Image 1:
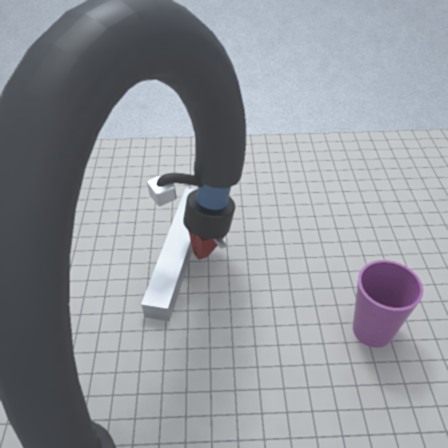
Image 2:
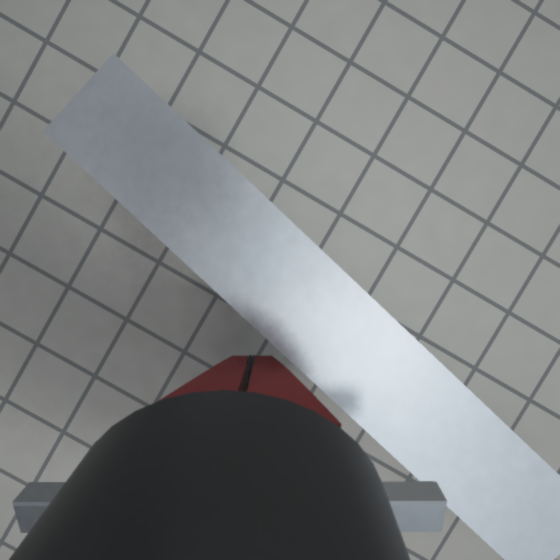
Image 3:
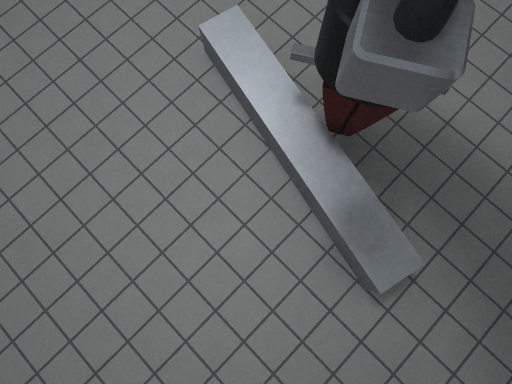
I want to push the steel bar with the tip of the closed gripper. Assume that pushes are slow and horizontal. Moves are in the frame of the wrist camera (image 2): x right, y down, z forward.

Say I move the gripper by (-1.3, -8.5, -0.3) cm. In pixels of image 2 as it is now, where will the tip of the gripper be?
(220, 162)

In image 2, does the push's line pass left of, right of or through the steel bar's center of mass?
Left of it

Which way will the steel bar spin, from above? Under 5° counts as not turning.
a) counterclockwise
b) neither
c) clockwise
c
